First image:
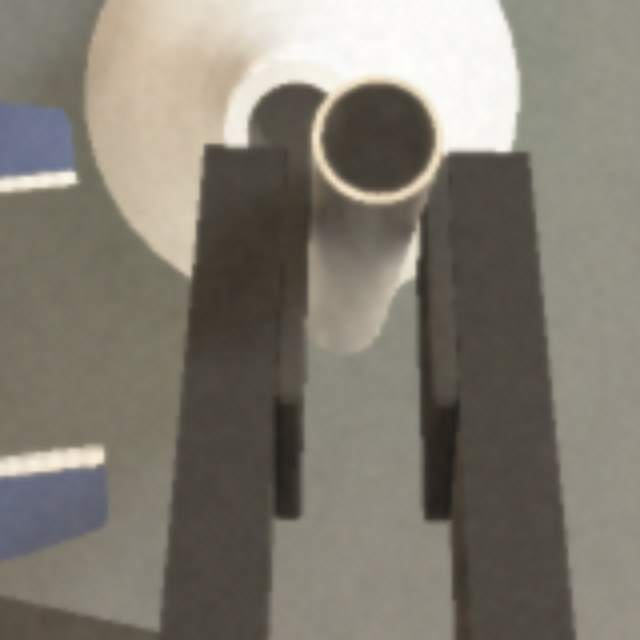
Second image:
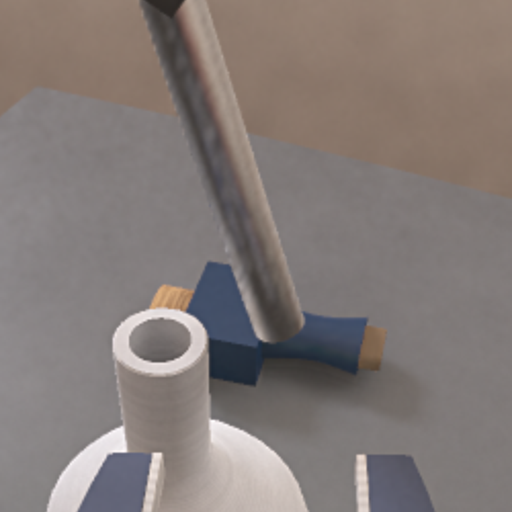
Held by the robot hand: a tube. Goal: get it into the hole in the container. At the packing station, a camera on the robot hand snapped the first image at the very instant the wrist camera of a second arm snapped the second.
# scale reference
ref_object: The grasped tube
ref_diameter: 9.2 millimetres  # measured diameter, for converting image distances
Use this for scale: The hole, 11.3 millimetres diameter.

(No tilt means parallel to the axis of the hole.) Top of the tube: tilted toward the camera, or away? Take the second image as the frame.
Away
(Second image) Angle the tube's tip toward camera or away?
away
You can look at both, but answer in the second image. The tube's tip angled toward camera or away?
toward
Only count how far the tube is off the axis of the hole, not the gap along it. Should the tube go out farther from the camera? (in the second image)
No
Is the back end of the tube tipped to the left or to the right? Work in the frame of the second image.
left
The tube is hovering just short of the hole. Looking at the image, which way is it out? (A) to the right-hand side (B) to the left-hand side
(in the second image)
A
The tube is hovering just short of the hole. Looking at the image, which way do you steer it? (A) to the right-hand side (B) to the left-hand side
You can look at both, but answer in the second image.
B
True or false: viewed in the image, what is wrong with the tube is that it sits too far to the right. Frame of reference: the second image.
True
